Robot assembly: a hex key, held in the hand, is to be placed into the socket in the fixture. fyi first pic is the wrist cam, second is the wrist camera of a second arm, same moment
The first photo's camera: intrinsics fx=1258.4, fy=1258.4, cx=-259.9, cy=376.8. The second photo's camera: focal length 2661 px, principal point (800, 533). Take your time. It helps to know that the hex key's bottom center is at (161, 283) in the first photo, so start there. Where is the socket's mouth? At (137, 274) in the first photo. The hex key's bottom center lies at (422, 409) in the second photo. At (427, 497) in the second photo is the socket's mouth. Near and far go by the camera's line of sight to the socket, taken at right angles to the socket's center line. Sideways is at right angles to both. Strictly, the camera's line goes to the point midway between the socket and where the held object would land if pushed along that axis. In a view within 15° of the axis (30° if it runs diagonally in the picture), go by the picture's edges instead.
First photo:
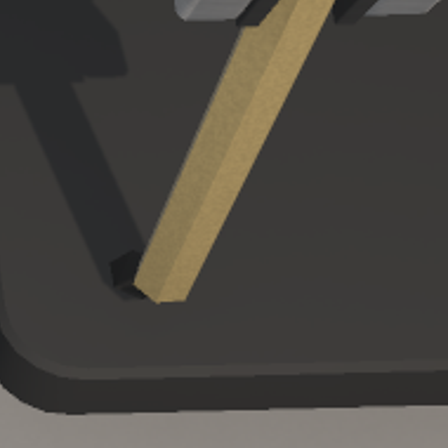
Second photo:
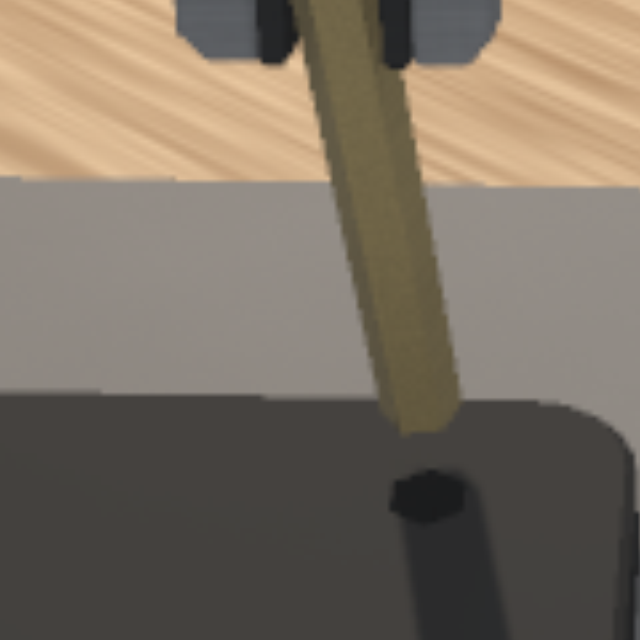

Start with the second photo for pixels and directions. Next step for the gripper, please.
Tilt the hex key's tail end 4° right and 7° farther from the camera, pivoting on its bottom. Twist it 23° counterclockwise, as seen from its tail end. Move the hex key 4.5 mm closer to the camera. Then push it straight in.
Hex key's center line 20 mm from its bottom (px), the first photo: (222, 150)
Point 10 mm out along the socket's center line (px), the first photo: (161, 224)
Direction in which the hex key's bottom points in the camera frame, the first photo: [-0.02, 0.57, 0.82]
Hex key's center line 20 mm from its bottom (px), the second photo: (385, 225)
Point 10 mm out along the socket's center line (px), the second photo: (417, 400)
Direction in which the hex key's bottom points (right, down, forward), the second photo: [0.02, 0.63, 0.77]
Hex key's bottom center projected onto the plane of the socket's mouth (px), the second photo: (427, 459)
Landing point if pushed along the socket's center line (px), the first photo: (148, 308)

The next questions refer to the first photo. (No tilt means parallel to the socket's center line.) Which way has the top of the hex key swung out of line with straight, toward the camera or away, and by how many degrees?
Away from the camera, 7°

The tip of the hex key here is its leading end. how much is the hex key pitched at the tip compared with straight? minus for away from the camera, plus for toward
+7°

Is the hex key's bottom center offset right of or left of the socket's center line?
Right
